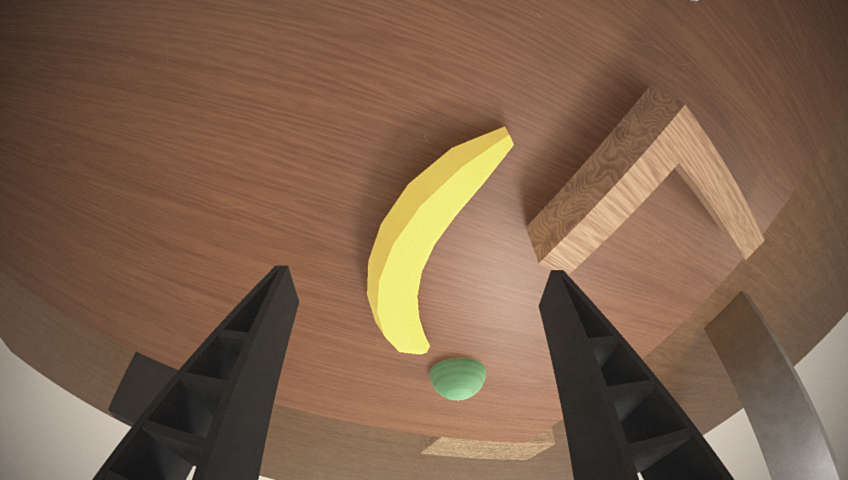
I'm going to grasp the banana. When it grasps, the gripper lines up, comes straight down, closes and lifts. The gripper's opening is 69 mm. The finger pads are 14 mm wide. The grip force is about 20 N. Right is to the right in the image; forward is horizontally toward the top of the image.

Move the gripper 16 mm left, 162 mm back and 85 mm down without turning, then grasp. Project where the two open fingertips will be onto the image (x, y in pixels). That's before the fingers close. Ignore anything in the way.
[356, 355] and [446, 357]

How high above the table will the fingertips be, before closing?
7 mm

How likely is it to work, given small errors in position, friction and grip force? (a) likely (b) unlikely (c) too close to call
b

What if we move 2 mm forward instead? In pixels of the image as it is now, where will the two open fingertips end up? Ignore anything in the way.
[292, 280] and [545, 284]

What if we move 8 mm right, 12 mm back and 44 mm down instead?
[351, 226] and [528, 229]
